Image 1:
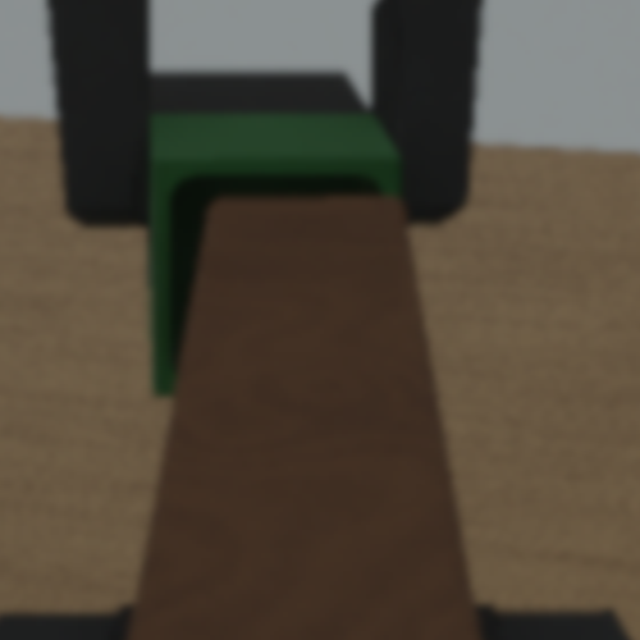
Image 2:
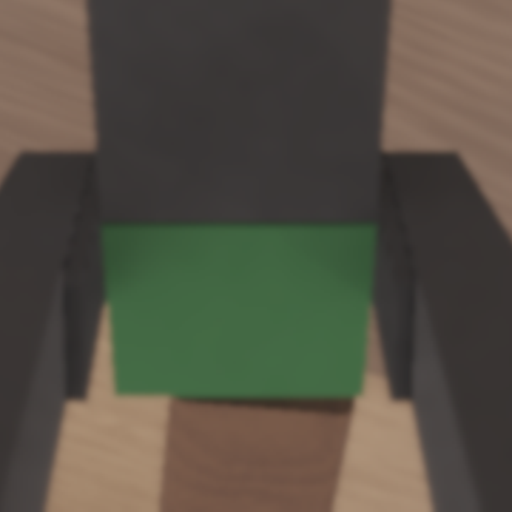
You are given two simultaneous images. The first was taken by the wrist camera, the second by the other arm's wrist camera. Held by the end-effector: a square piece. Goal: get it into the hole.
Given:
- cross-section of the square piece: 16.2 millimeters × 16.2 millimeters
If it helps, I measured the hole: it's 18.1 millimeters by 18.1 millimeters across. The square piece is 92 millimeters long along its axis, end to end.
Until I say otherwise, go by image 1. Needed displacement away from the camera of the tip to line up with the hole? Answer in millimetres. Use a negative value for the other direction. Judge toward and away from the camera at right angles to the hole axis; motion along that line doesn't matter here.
-0.7
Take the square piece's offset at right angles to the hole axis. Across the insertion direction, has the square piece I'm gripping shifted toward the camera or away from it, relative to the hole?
It has shifted away from the camera.
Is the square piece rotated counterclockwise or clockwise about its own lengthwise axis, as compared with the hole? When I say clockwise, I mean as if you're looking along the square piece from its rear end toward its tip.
counterclockwise
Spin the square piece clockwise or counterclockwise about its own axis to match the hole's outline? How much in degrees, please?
clockwise, 2 degrees
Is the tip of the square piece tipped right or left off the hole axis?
right
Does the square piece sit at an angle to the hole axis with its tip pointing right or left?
right
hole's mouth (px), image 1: x=276, y=278
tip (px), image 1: x=308, y=292
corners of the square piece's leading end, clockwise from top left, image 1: x=208, y=199, x=405, y=196, x=406, y=384, x=212, y=387
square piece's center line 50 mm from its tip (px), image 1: x=307, y=535
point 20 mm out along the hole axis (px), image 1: x=295, y=347
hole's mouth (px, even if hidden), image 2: x=238, y=295
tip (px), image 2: x=264, y=330
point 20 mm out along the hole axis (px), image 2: x=238, y=436
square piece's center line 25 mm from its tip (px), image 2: x=240, y=491
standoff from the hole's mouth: 4.6 mm
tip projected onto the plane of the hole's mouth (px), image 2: x=265, y=295
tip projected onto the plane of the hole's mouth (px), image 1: x=303, y=278
